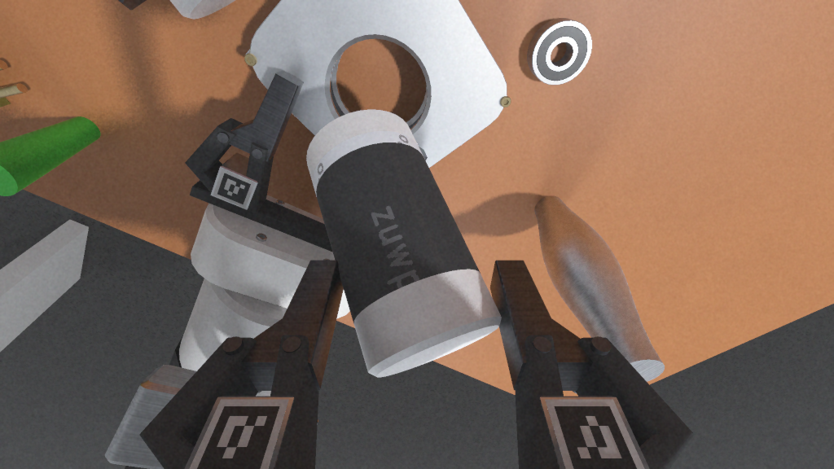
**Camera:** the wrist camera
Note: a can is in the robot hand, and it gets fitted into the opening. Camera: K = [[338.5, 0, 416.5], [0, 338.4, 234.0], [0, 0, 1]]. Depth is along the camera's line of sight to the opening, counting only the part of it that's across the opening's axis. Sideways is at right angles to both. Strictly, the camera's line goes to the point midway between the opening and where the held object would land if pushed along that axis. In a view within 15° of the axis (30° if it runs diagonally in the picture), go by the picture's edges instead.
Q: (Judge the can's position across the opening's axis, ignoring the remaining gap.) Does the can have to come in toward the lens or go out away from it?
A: in

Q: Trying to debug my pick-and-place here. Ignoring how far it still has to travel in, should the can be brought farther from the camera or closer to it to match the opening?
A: Closer

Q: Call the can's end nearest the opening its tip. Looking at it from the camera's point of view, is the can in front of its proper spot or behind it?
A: behind

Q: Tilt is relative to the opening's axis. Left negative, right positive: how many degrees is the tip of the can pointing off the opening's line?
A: -29°

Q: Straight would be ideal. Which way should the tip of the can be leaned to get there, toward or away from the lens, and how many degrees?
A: Away from the lens, 16°

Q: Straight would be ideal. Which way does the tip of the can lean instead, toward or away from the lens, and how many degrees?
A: Toward the lens, 16°
